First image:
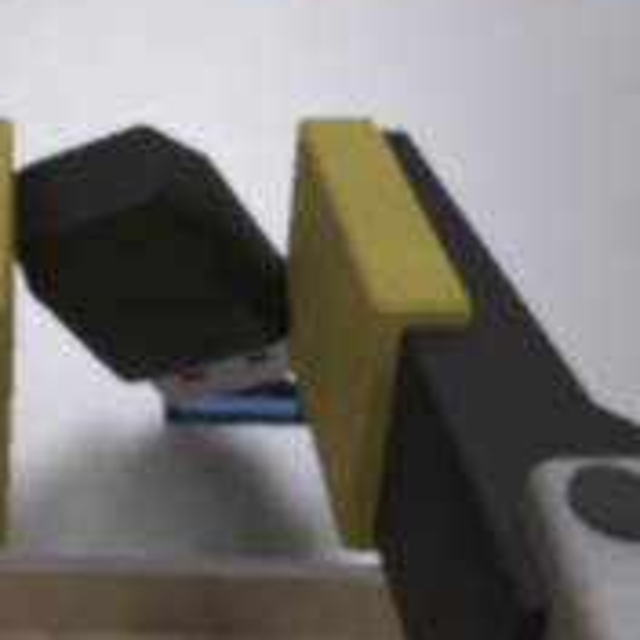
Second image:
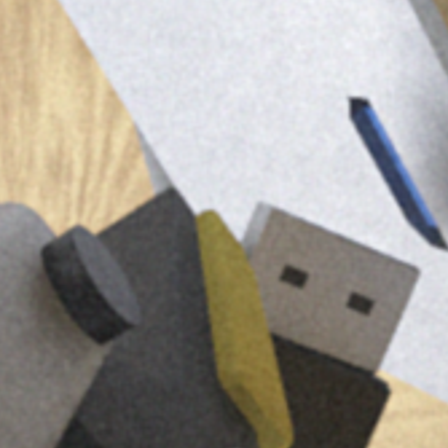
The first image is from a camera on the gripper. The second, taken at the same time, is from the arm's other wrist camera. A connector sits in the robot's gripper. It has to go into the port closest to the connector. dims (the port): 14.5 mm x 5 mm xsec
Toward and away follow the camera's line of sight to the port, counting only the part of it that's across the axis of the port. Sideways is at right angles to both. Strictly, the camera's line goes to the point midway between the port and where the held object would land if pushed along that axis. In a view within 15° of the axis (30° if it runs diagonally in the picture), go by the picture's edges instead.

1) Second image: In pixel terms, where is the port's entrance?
(394, 174)
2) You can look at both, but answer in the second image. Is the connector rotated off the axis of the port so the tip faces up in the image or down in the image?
Up
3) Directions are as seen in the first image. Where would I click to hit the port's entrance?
(239, 400)
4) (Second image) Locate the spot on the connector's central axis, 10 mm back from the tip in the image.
(285, 352)
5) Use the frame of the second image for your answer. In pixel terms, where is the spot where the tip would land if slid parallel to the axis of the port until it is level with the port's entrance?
(400, 183)
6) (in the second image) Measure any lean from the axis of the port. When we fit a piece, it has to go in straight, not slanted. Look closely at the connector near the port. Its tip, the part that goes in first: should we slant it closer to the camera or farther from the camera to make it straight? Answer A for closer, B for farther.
B
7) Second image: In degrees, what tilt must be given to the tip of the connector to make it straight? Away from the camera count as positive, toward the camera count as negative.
+16°
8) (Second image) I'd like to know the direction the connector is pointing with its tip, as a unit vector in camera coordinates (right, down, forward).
[0.38, -0.92, -0.07]
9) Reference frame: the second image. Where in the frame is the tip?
(336, 233)
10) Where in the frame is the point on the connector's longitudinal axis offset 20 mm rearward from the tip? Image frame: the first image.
(142, 252)
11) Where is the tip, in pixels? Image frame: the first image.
(242, 366)
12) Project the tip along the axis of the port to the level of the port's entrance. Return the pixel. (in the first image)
(230, 401)
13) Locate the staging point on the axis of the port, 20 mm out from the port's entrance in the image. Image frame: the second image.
(192, 327)
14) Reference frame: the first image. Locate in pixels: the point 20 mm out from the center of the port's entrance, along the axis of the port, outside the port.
(283, 282)
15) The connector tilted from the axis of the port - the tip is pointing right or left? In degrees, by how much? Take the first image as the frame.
Right, 31°
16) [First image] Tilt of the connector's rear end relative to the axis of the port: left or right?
Left
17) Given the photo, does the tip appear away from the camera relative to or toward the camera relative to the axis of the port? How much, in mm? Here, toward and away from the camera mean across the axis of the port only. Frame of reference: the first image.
Toward, 0.5 mm
